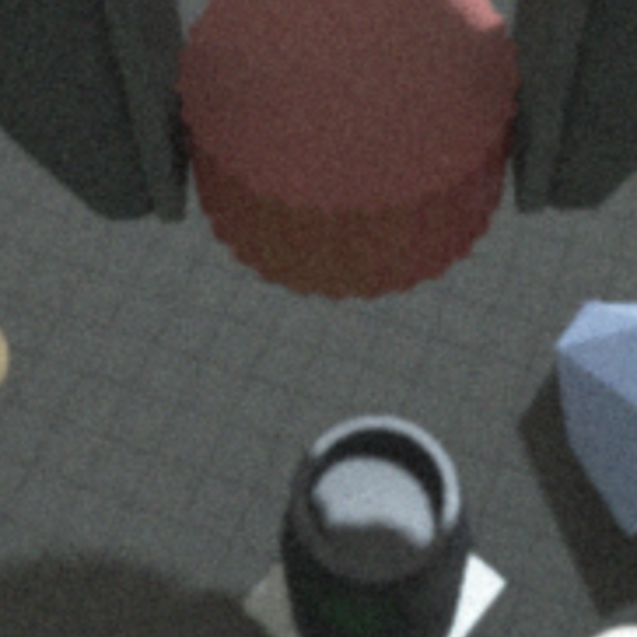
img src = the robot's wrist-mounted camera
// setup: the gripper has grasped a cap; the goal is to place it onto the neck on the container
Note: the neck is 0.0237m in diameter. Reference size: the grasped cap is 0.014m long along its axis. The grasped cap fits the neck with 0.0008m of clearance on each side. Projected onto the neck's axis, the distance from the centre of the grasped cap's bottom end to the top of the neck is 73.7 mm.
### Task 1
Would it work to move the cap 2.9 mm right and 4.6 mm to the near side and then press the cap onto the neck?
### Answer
Yes. It's already straight, so go ahead.
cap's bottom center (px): x=350, y=163
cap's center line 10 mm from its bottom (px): x=349, y=98
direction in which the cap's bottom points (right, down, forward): [-0.02, 0.60, 0.80]
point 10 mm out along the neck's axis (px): x=376, y=466
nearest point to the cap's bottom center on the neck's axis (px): x=381, y=205
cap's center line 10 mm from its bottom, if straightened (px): x=349, y=98
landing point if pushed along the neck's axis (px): x=355, y=461
